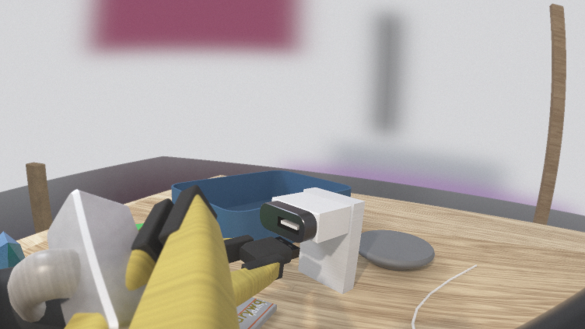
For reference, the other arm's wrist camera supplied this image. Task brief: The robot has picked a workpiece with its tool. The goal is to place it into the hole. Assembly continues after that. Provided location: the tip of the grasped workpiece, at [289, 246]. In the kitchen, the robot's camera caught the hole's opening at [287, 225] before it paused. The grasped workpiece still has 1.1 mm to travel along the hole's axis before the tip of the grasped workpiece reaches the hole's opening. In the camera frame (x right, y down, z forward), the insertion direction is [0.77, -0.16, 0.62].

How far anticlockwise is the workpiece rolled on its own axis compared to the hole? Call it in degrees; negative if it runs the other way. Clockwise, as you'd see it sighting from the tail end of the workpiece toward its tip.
-4

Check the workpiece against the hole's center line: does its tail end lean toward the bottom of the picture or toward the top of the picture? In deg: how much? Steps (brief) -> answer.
Tip at [289, 246]
30 mm back along its center line: [253, 256]
If it were straight, that would be at [253, 257]
The difference has a component of 0.4 px toward the top of the picture
At about 1.6 px/mm, that's 0.4 / 1.6 = 0.2 mm
Its tail end leans asin(0.2 / 30) = 0° that way
Answer: 0°

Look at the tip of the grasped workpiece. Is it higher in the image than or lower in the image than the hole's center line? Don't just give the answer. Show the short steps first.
Tip at [289, 246], hole at [287, 225]
Gap along the axis ≈ 1.1 mm
Pushed straight in, it lands at [290, 246]
Its miss has a component of 20.7 px toward the bottom of the picture
Scale that way ≈ 1.47 px/mm
Offset = 20.7 / 1.47 = 14.1 mm
Answer: lower

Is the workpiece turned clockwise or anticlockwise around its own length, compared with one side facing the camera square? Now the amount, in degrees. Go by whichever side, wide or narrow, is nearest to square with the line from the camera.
35° clockwise

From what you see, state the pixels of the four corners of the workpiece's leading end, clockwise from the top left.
[279, 236], [300, 248], [299, 257], [278, 245]

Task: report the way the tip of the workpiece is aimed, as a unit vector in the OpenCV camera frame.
[0.77, -0.15, 0.62]

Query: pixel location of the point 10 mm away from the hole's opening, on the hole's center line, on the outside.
[276, 228]

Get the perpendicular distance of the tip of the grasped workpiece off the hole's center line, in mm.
14.4
